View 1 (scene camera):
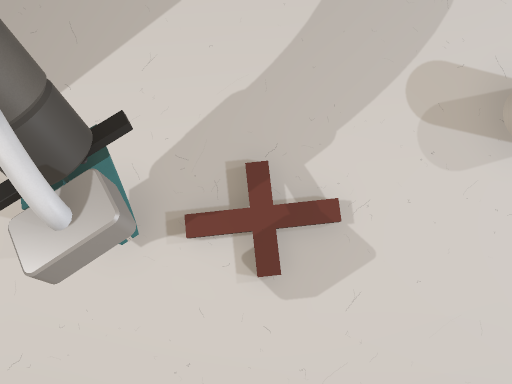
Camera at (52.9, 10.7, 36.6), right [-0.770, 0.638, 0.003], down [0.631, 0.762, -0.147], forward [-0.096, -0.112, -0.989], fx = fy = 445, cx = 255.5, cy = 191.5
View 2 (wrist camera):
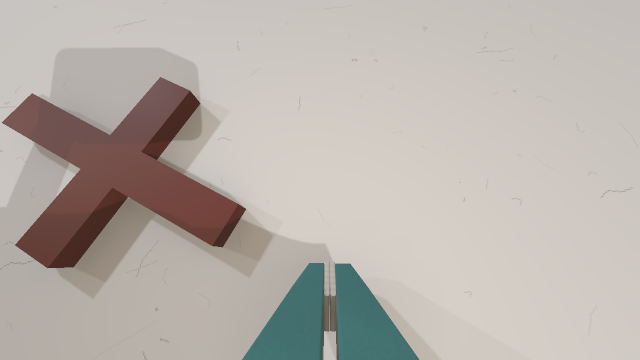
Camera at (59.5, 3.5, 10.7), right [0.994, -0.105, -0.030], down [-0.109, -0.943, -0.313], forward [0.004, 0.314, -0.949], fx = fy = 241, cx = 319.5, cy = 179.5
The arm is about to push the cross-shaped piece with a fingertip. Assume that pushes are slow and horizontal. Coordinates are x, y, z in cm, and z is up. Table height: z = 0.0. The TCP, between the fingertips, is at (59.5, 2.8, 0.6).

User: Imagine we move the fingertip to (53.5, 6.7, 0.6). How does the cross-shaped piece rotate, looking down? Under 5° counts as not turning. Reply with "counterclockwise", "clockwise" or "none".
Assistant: none
